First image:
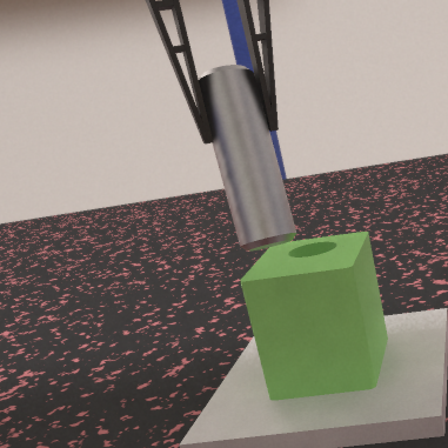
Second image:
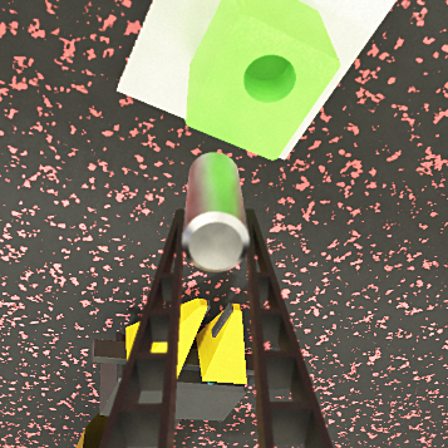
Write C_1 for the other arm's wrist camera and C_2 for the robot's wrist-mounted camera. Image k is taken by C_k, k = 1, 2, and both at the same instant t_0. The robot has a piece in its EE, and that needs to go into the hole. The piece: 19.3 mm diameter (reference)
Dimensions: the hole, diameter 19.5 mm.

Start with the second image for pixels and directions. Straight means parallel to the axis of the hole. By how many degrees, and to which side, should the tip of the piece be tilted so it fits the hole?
2.2° to the right

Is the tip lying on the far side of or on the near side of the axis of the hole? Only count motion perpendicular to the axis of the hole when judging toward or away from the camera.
far side

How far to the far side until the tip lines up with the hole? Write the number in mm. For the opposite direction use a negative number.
-31.4

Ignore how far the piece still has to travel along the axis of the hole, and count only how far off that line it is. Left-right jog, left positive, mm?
-23.7 mm

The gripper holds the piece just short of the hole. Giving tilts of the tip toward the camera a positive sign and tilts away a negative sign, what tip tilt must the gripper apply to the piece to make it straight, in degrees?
+17.5°

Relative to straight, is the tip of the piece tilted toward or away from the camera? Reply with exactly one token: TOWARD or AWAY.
AWAY
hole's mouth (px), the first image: (312, 249)
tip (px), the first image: (270, 245)
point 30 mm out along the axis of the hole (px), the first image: (296, 174)
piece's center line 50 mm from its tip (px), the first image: (231, 101)
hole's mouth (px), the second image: (269, 79)
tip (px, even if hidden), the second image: (213, 174)
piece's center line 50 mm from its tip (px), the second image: (215, 231)
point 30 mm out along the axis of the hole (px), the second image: (277, 122)
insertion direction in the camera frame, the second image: [-0.02, -0.64, 0.77]
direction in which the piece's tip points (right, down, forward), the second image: [-0.03, -0.37, 0.93]
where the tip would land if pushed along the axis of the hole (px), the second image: (213, 154)
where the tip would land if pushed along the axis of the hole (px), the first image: (279, 283)
